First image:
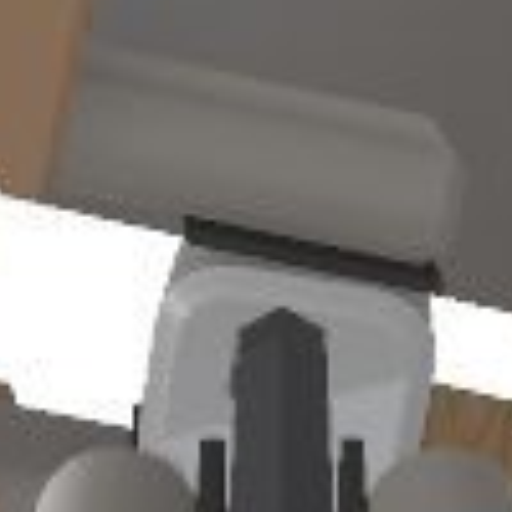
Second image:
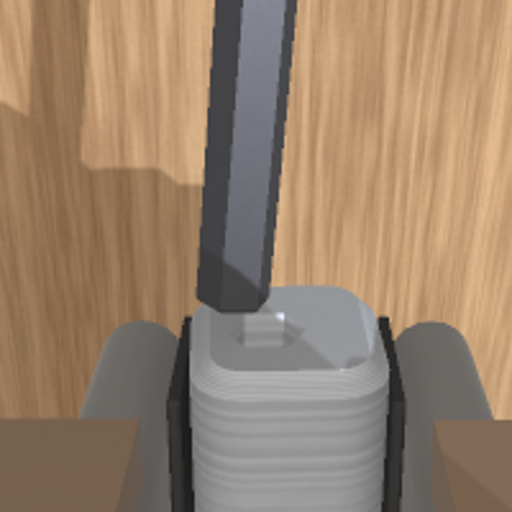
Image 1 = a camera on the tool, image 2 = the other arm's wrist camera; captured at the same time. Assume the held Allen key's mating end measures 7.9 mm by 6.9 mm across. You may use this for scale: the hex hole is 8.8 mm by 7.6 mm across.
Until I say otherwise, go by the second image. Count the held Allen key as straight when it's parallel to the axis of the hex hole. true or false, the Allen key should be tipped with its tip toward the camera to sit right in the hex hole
false

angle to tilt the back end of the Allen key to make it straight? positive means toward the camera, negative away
+2.6°

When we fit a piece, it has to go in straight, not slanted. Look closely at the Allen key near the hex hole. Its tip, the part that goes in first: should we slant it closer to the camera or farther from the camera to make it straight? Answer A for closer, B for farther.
B

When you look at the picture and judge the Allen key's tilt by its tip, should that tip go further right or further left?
The tip should go further right.

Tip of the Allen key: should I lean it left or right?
Right.

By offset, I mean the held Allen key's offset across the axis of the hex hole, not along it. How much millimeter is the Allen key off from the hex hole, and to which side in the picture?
3.5 mm to the left

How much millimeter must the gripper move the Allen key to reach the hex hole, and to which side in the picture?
3.5 mm to the right

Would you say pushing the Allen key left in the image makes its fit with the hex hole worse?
Yes

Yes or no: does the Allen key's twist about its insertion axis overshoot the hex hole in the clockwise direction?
No

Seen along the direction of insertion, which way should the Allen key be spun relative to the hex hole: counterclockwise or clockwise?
It should be spun clockwise.

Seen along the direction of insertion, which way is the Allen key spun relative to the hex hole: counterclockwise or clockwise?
It's spun counterclockwise.
